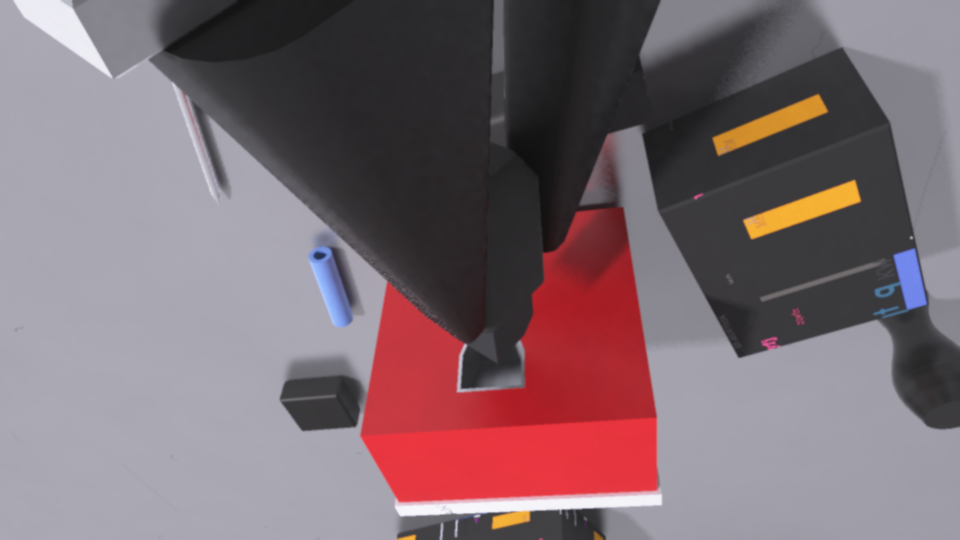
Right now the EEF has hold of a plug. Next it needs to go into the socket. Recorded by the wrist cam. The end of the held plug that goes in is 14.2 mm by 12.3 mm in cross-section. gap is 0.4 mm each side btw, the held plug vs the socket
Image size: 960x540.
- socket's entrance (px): [491, 358]
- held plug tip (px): [496, 327]
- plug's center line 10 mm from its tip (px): [491, 294]
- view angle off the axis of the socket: 38°
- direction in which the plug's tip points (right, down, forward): [0.11, 0.69, 0.71]
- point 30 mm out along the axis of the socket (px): [464, 263]
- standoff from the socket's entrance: 11 mm
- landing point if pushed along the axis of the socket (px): [504, 358]
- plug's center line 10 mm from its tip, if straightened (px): [487, 295]

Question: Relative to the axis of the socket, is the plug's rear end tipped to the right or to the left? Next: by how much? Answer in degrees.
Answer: right, 4°

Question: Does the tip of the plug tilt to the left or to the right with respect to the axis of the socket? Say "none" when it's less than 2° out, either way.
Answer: left

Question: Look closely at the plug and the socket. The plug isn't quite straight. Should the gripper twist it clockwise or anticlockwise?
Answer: anticlockwise

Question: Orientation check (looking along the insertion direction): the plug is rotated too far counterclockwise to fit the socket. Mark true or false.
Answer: False

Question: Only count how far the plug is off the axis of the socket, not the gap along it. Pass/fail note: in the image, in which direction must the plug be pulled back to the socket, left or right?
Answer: Left

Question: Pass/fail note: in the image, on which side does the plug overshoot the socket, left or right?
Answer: Right

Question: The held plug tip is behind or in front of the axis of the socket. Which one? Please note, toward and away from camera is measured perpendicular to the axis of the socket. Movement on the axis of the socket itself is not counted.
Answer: in front

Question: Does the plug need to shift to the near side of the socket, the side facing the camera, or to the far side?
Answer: far
